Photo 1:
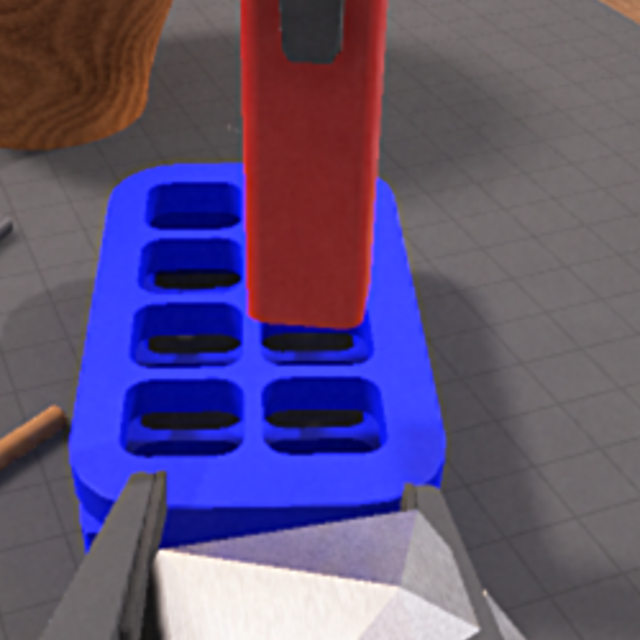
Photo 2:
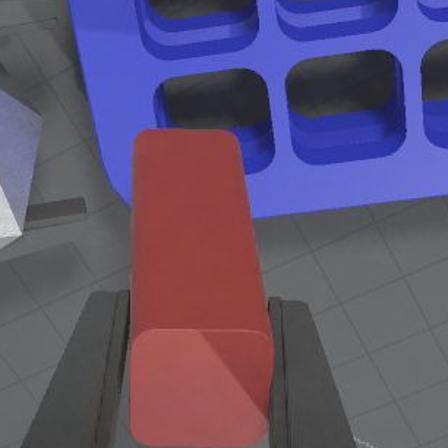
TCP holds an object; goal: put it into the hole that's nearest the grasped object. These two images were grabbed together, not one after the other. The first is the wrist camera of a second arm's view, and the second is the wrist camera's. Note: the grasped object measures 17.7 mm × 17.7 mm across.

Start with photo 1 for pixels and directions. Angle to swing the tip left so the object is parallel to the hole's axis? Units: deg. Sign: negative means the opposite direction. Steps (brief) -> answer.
Tip at (310,296)
30 mm back along its center line: (313,103)
If it were straight, that would be at (315,109)
The difference has a component of 2.2 px left
At about 7.32 px/mm, that's 2.2 / 7.32 = 0.3 mm
Its back end leans asin(0.3 / 30) = 1° that way, so its tip points right
Answer: +1
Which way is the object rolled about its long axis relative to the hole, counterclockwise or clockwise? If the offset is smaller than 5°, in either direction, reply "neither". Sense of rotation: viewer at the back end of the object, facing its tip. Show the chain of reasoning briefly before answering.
Across its tip, its midline runs from (253,292) to (367,301)
Matched to the hole, that would run from (252,297) to (367,295)
So it's rolled about 11° clockwise
Answer: clockwise
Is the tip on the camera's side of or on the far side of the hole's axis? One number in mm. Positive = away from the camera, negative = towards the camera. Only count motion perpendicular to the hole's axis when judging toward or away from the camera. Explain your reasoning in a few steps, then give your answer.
Photo 1: tip at (310,296), hole at (323,414)
Photo 2: tip at (184,178), hole at (214,126)
Let g be the gap along the axis, d the offset away from photo 1's camera, and s the offset to the right in photo 1
s ≈ -2.9 mm
In photo 1 it looks 18.0 mm out along the axis: 0.77 g + 0.64 d + 0.01 s = 18.0
In photo 2 it looks -4.7 mm across the axis (right is positive): 1.0 d + 0.1 s = -4.7
Solving: g = 27.1 mm, d = -4.4 mm
Answer: -4.4
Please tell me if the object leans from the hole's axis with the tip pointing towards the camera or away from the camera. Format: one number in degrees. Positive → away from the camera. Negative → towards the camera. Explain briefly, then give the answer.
If it were straight, the object would be seen about 57° from end-on
It's seen about 60° from end-on
Its back end leans 60 - 57 = 3° away from the camera, so its tip points towards the camera
Answer: -3
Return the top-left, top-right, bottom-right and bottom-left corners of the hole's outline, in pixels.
(260,377), (378,375), (390,453), (263,455)
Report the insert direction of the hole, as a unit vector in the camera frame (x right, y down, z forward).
[0.01, 0.72, 0.70]
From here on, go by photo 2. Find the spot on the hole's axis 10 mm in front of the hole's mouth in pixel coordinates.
(213,149)
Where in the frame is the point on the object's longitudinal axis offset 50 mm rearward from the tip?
(196,340)
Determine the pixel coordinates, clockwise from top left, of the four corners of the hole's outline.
(148,80), (264,64), (278,170), (167,184)
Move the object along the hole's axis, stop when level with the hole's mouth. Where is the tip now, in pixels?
(190,113)
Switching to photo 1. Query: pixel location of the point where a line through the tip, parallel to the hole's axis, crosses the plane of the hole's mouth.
(305,429)
